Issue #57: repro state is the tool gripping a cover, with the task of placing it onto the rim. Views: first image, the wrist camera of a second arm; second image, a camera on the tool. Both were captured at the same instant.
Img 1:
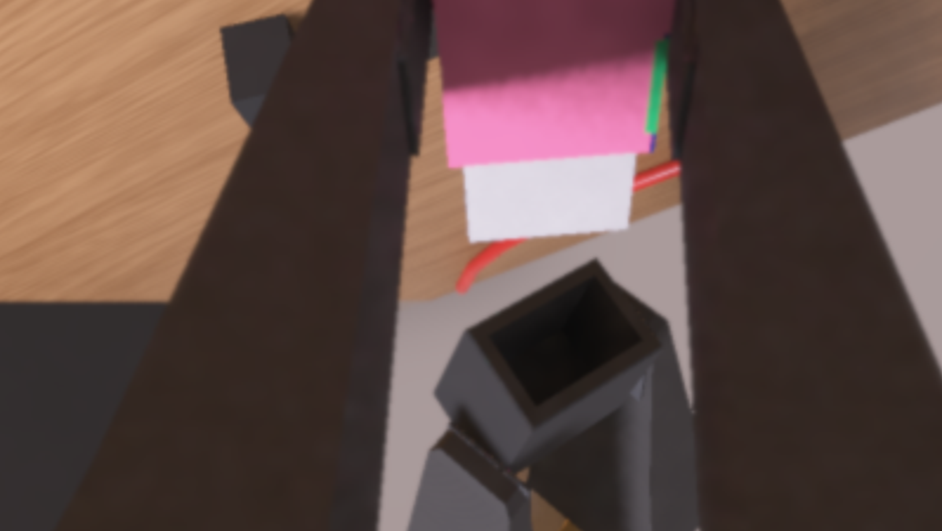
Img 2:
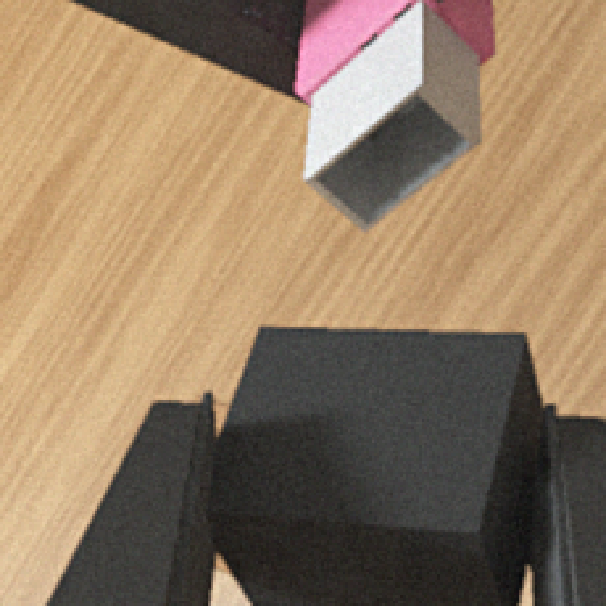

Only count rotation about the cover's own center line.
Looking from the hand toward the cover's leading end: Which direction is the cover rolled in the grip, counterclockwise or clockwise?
counterclockwise
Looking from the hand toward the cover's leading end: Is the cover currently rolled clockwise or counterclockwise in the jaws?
counterclockwise
